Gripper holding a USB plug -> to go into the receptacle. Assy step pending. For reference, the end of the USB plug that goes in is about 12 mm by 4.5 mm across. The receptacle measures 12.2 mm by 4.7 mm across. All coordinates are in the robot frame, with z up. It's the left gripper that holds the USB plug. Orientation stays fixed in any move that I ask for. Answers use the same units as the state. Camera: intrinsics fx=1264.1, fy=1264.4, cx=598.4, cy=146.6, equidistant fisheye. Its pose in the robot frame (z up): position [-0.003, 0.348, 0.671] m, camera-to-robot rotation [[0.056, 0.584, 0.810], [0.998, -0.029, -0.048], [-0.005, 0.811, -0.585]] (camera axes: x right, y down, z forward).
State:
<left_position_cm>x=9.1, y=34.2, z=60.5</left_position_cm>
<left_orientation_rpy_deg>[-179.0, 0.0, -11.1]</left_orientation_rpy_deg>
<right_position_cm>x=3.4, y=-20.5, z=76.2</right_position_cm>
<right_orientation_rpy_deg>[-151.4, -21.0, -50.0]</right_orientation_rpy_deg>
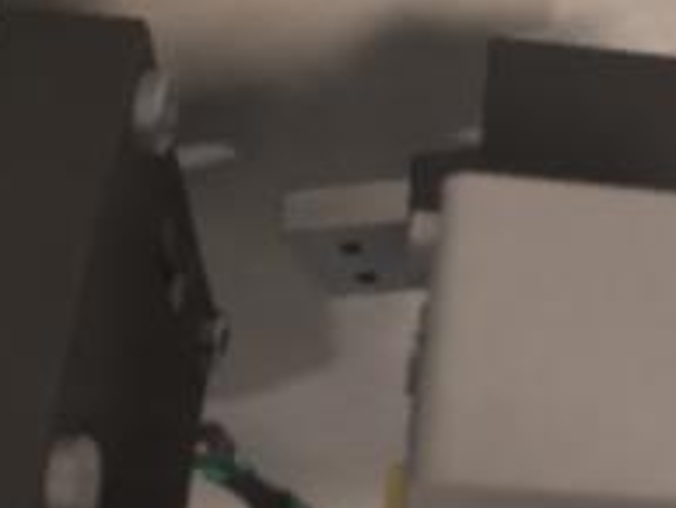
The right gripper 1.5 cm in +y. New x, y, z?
x=3.4, y=-19.0, z=76.2
